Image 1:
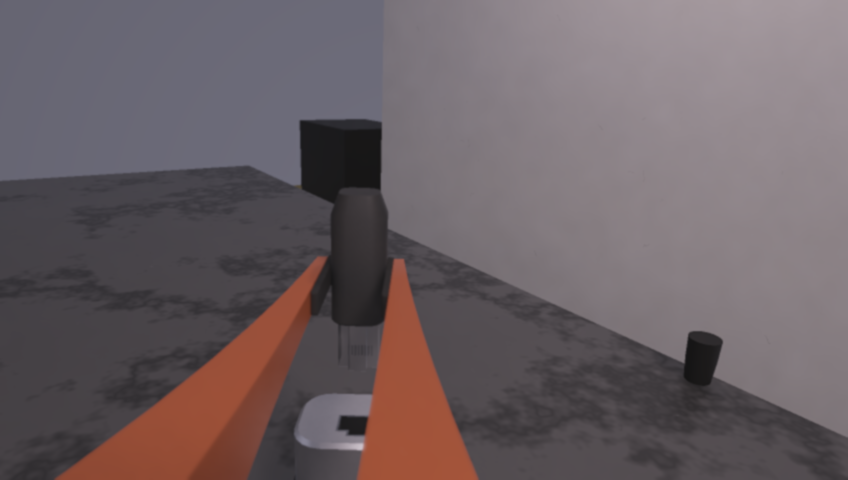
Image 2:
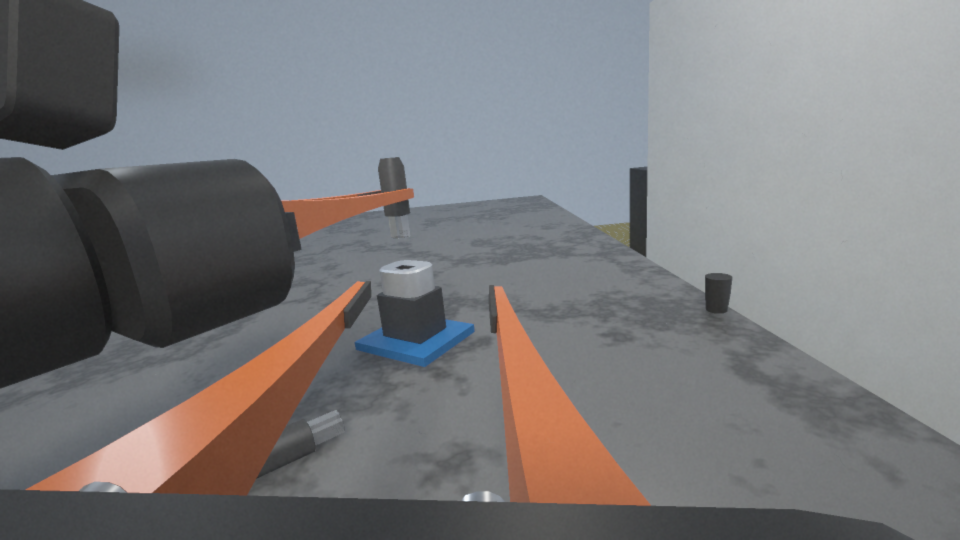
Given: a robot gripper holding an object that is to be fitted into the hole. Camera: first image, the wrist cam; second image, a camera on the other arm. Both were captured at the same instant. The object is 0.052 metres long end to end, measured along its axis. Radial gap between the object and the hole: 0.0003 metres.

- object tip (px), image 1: x=359, y=362
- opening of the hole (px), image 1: x=359, y=423
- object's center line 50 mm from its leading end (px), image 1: x=359, y=199
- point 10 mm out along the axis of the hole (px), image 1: x=359, y=395
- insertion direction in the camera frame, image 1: [-0.04, 0.96, 0.29]
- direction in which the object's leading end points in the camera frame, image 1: [-0.04, 0.96, 0.29]
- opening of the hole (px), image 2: x=405, y=267
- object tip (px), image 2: x=400, y=236
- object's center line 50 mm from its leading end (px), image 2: x=390, y=161
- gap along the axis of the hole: 21 mm
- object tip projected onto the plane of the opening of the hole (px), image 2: x=405, y=267
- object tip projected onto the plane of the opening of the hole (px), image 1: x=358, y=423

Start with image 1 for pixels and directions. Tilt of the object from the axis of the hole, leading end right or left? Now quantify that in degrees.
0°

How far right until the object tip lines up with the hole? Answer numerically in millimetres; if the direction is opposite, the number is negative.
0

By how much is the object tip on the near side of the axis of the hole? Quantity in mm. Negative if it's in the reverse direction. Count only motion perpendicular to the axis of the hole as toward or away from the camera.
0

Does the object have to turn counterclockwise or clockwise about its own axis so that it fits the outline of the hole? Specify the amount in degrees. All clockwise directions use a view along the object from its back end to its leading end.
0°

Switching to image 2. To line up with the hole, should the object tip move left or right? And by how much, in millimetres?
0 mm
